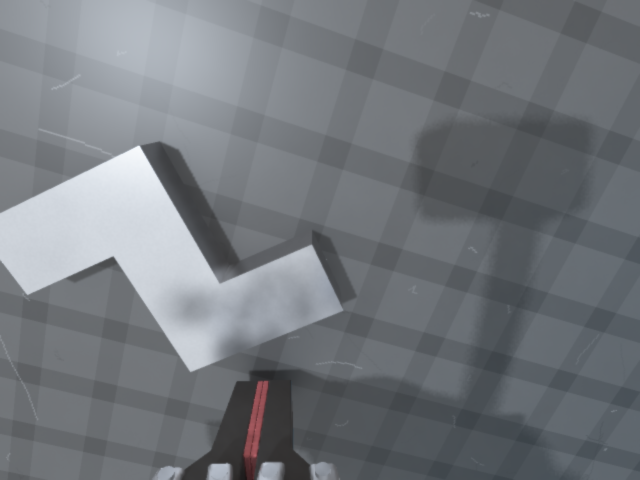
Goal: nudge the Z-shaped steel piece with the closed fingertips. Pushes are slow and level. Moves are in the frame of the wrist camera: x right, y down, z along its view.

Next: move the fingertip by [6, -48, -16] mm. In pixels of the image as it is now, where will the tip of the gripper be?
[274, 284]

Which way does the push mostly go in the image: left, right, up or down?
up

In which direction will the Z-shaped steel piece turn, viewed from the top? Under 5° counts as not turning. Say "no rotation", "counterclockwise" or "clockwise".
counterclockwise
